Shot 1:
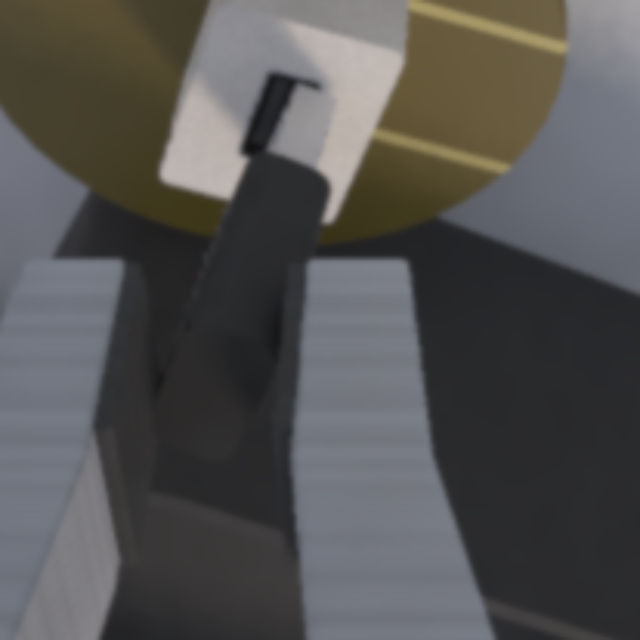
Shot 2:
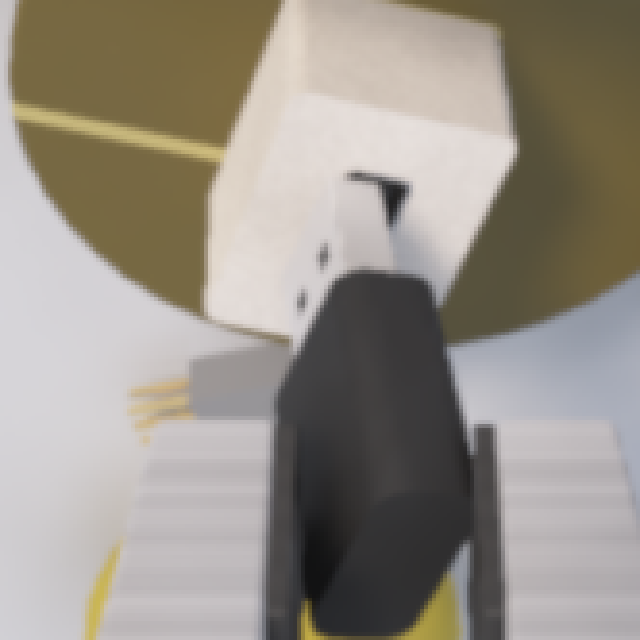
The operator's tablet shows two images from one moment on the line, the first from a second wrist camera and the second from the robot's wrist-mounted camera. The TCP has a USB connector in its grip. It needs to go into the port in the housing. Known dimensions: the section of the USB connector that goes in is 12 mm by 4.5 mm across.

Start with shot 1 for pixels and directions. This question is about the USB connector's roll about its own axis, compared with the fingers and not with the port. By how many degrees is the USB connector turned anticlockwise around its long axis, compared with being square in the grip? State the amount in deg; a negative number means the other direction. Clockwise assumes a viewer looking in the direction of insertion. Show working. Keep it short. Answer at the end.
Across its tip, its midline runs from (279,121) to (320,137)
Square in the fingers, that would run from (278,126) to (322,131)
So it's rolled about 20° clockwise
Final answer: -20

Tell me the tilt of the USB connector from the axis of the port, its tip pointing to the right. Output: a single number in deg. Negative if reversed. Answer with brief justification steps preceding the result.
Tip at (300,129)
30 mm back along its center line: (216,376)
If it were straight, that would be at (258,390)
The difference has a component of 43.4 px to the left
At about 11.79 px/mm, that's 43.4 / 11.79 = 3.7 mm
Its back end leans asin(3.7 / 30) = 7° that way, so its tip points to the right
Final answer: 7

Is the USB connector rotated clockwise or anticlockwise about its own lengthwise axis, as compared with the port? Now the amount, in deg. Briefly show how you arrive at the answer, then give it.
Across its tip, its midline runs from (279,121) to (320,137)
Matched to the port, that would run from (279,121) to (321,137)
So it's rolled about 1° clockwise
Final answer: clockwise, 1°

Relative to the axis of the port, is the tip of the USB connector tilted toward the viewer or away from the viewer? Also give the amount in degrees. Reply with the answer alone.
away, 1°

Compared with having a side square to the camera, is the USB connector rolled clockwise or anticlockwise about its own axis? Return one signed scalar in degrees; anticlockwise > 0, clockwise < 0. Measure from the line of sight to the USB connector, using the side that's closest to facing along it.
-4

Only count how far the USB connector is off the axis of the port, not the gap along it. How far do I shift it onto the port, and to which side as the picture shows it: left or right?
2.4 mm to the left

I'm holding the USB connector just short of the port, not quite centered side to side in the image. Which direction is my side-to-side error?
Rightward.
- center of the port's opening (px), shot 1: (278,119)
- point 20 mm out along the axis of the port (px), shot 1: (249,282)
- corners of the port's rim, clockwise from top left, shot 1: (270,69), (320,83), (285,167), (237,154)
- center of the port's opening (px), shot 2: (356,232)
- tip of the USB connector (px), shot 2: (329,229)
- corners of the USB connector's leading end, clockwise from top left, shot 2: (327,174), (379,182), (330,282), (280,276)
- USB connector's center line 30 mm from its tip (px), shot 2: (389,546)
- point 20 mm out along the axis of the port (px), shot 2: (366,425)
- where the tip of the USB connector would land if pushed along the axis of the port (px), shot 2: (328,226)
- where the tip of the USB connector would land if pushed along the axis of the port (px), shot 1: (300,126)

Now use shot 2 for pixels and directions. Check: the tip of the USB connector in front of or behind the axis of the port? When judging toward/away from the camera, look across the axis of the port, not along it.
in front
